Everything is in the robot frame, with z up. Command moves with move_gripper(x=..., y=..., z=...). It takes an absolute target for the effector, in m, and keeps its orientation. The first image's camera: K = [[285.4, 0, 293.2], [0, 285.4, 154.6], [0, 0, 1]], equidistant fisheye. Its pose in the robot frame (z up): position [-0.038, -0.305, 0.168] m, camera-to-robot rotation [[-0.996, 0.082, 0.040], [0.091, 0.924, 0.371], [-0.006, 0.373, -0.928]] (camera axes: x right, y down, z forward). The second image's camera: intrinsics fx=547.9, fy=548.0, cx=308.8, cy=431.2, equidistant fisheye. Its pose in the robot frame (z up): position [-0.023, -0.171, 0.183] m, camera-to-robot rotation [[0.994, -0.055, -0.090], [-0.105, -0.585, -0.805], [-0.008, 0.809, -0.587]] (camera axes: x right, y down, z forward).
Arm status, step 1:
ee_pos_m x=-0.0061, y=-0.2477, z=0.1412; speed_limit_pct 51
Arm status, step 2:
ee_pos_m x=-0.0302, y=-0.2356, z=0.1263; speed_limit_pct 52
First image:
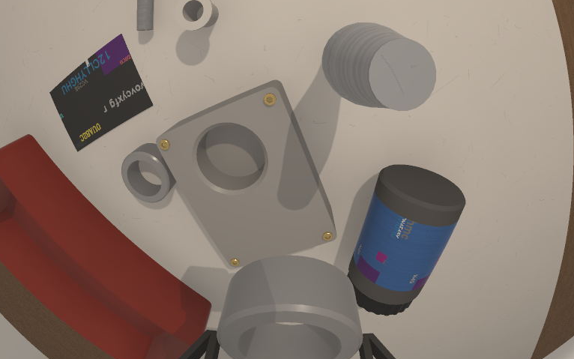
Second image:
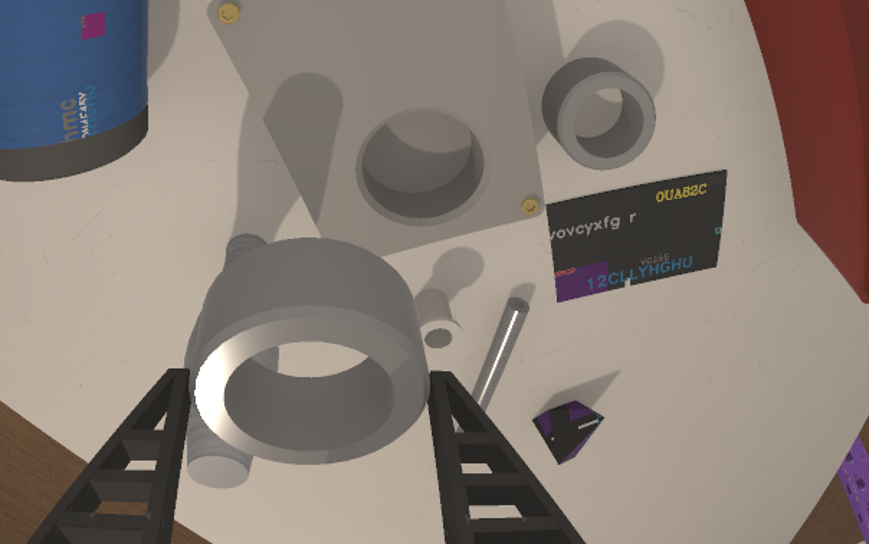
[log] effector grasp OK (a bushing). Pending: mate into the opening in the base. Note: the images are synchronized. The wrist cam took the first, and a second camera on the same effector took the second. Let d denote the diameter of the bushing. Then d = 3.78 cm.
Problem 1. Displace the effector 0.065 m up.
move_gripper(x=-0.0302, y=-0.2356, z=0.1913)

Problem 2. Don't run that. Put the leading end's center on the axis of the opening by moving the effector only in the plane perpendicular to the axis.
move_gripper(x=0.0030, y=-0.2487, z=0.1263)
